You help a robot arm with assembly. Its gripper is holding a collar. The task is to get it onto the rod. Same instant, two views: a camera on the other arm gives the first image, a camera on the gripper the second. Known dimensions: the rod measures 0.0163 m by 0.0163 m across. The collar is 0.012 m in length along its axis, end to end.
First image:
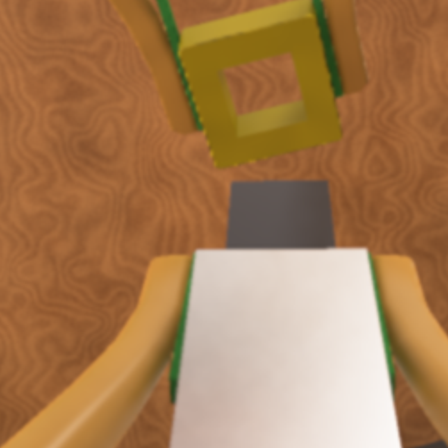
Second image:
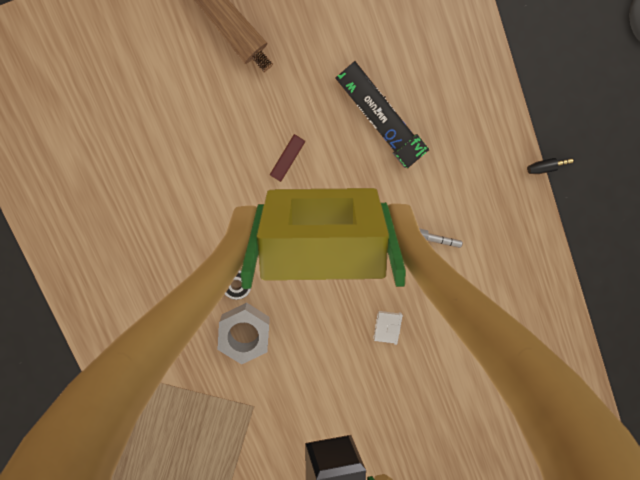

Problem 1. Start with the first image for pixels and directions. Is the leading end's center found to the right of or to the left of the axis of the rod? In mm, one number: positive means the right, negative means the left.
-3

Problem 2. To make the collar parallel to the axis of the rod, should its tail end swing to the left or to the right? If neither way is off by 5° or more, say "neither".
neither

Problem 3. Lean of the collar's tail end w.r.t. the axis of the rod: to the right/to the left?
Left

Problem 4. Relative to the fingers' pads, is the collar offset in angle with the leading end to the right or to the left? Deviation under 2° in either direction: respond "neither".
neither

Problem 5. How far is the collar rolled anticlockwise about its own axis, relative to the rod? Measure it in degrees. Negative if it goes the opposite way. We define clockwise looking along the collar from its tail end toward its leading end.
-14.0

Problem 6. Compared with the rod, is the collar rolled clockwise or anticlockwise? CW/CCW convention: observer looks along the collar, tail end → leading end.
Clockwise

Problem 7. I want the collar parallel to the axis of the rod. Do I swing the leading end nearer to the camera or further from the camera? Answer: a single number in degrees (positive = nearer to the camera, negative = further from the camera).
3.9

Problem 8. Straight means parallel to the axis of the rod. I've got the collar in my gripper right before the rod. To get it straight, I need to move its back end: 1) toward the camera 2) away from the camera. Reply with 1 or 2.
2

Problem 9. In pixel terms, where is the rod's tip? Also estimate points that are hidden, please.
(279, 219)

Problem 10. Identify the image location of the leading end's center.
(263, 96)

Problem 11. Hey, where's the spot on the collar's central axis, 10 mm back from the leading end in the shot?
(262, 79)

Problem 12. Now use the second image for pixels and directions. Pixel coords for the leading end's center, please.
(322, 250)

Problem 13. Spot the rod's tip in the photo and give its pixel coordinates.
(334, 452)

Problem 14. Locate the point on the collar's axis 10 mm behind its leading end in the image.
(322, 217)

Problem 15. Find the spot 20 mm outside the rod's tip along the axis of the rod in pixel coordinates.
(335, 402)

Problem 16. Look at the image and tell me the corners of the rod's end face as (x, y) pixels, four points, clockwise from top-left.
(310, 441), (348, 435), (360, 463), (320, 471)

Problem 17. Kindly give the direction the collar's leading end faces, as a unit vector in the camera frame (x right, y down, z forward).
[0.01, 0.89, 0.45]

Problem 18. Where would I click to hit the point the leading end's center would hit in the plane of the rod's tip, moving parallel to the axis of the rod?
(322, 446)

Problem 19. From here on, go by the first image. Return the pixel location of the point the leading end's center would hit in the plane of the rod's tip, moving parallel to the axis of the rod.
(260, 237)
